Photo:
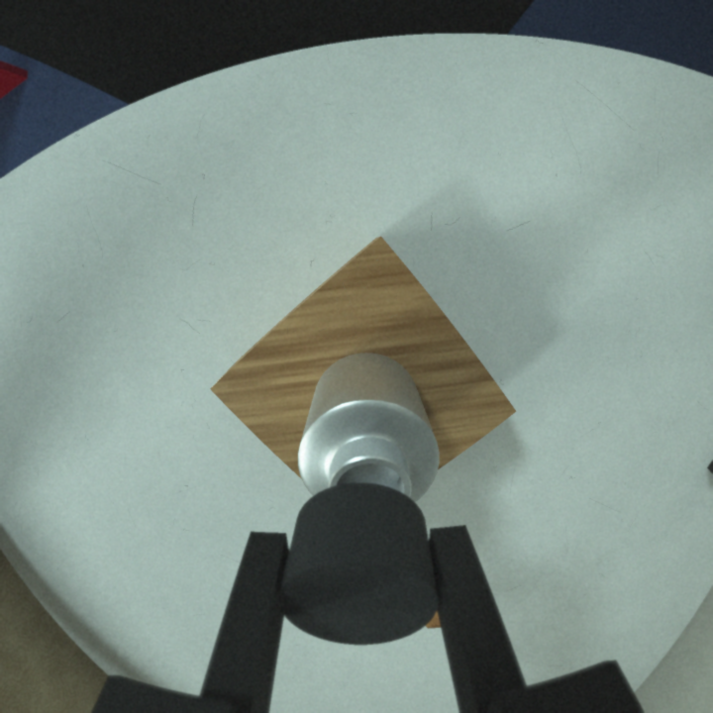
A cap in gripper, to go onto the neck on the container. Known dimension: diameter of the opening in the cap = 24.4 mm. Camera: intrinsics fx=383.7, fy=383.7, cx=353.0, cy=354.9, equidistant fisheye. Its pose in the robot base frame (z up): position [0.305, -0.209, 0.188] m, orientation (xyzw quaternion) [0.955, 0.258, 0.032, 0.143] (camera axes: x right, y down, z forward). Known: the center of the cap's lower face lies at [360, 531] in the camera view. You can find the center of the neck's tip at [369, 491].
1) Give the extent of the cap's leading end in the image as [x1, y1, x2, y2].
[296, 481, 425, 570]
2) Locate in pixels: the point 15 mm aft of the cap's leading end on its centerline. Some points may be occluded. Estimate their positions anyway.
[359, 585]
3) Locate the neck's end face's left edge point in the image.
[329, 492]
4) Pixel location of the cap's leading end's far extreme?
[362, 570]
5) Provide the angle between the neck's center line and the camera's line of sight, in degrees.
37
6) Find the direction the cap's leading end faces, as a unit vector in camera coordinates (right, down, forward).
[0.04, -0.33, 0.94]
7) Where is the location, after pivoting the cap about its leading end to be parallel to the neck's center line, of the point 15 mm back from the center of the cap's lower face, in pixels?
[361, 583]
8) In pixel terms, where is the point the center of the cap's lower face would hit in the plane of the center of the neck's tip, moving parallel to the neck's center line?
[360, 477]
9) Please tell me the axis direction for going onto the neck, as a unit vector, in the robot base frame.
[0.00, 0.00, -1.00]
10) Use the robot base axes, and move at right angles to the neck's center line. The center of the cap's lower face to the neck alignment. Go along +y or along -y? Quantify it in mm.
3 mm -y
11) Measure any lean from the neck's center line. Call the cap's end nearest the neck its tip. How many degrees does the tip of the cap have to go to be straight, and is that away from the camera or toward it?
2°, away from the camera
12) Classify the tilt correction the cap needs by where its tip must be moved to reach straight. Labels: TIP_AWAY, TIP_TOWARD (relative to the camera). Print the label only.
TIP_AWAY
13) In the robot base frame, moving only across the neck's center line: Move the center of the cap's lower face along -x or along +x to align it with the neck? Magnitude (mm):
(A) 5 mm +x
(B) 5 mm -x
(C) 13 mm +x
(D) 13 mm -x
A
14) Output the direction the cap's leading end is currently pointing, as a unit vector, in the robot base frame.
[0.00, 0.05, -1.00]
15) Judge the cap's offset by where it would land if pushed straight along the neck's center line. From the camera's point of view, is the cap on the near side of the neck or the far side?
The near side.
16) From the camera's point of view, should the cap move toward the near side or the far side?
Toward the far side.
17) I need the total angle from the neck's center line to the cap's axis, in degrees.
3
